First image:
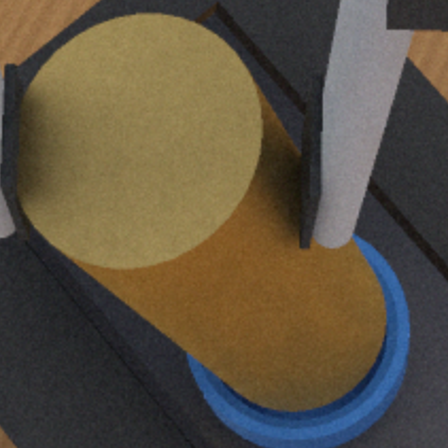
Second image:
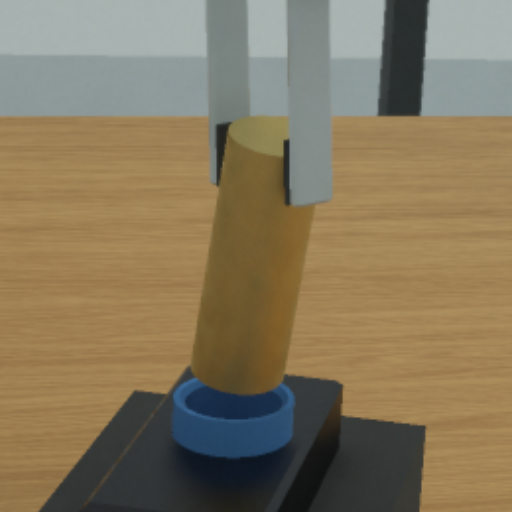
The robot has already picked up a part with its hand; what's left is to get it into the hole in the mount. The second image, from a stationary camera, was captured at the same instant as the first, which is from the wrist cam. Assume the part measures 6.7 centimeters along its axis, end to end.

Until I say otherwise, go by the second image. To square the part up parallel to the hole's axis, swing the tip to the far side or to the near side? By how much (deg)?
8° to the near side
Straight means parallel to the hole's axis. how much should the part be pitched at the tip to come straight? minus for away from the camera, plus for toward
+8°
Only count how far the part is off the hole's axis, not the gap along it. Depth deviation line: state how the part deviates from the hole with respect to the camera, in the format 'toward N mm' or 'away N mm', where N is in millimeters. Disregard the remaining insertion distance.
away 1 mm
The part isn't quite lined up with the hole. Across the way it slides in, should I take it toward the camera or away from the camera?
toward
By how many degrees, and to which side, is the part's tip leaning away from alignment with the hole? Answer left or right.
6 degrees, left
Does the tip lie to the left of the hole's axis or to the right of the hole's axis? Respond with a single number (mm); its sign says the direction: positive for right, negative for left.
0
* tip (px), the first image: x=295, y=321
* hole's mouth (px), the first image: x=296, y=328
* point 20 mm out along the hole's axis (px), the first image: x=286, y=288
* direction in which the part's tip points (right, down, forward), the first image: [0.24, 0.13, 0.96]
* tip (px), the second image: x=237, y=369
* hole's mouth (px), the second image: x=234, y=396
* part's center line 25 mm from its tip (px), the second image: x=252, y=284
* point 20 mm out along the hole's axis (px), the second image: x=237, y=324
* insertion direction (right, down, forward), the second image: [-0.09, 0.97, 0.24]
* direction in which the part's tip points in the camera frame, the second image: [-0.20, 0.92, 0.35]
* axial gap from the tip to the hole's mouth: 7 mm
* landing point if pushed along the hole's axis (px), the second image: x=236, y=395
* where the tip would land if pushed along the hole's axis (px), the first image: x=298, y=335
